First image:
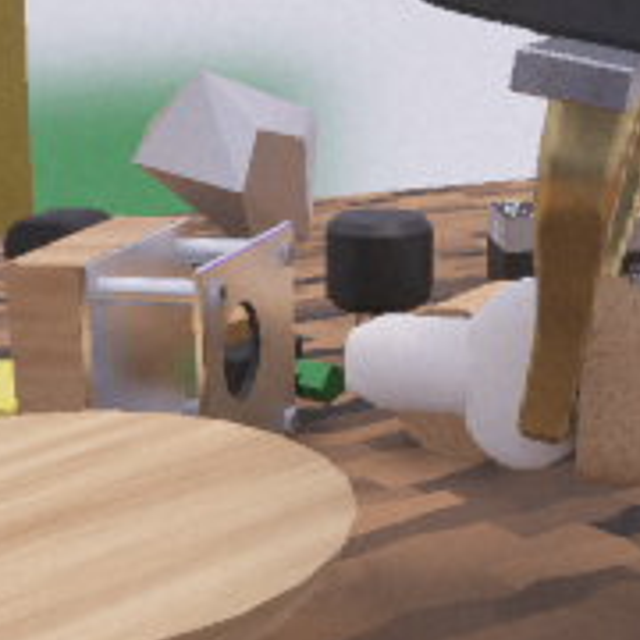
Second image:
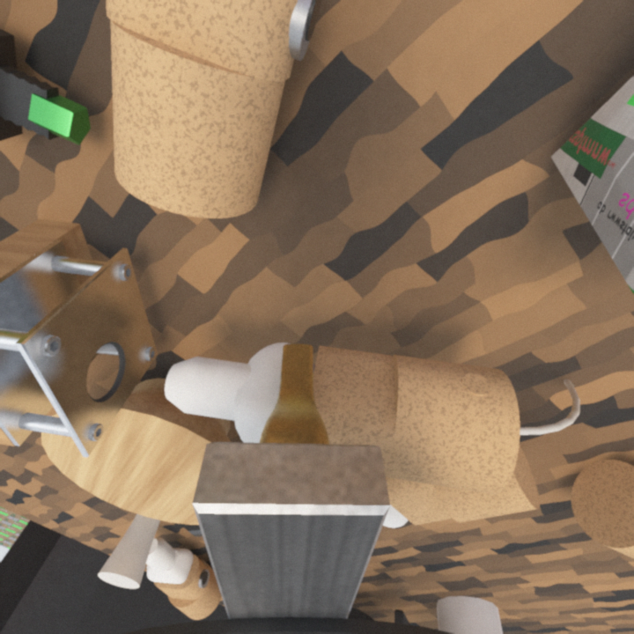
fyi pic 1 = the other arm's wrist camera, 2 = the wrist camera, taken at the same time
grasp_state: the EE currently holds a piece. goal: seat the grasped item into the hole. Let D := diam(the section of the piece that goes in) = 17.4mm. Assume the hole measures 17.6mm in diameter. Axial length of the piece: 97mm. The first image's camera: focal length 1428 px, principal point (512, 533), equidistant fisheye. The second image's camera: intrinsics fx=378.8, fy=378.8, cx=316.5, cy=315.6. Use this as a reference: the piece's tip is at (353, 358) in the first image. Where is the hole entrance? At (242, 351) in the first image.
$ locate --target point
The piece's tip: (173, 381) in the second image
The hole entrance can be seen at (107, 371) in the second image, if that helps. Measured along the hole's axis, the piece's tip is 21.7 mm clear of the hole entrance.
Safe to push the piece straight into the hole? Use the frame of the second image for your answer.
Yes. It's lined up and straight, so push it straight in.
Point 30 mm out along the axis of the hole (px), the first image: (396, 362)
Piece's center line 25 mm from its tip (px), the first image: (487, 369)
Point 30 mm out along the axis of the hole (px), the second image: (199, 385)
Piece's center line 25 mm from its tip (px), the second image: (252, 393)
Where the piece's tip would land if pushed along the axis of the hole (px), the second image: (107, 371)
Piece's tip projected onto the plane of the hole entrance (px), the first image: (242, 351)
